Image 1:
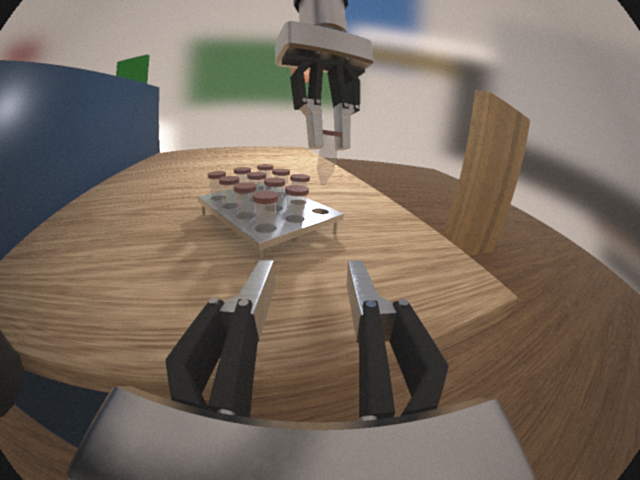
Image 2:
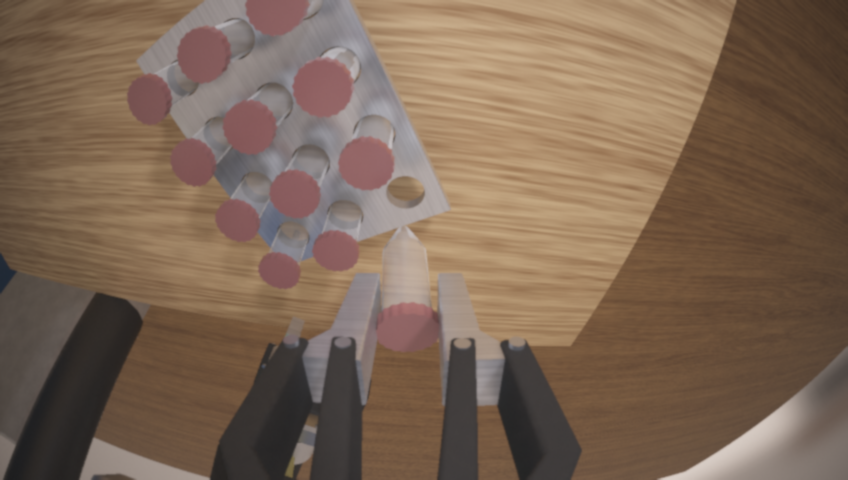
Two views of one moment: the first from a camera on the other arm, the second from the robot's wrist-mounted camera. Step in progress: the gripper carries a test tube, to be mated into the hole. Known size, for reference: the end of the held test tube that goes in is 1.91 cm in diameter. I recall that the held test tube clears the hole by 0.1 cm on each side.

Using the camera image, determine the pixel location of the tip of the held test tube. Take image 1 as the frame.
(322, 184)
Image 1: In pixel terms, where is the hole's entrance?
(320, 211)
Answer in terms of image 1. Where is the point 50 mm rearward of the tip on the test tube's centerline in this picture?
(330, 140)
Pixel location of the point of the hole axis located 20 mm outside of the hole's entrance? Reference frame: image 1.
(321, 194)
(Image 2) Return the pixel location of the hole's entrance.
(405, 192)
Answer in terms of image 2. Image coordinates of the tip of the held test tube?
(403, 229)
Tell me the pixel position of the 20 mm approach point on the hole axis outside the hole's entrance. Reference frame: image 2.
(404, 214)
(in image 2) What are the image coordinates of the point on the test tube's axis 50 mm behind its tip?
(407, 312)
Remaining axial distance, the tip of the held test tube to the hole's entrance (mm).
31.9 mm
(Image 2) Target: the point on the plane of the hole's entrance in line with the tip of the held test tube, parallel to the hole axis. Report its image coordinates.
(405, 192)
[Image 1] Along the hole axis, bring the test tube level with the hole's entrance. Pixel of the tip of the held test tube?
(320, 211)
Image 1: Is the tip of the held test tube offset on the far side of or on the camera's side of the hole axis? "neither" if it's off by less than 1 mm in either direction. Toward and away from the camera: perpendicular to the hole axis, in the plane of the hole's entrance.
neither
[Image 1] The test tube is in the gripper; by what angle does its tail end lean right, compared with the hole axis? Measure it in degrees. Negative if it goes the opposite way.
3
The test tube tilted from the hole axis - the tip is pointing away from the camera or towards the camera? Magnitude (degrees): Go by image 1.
towards, 1°
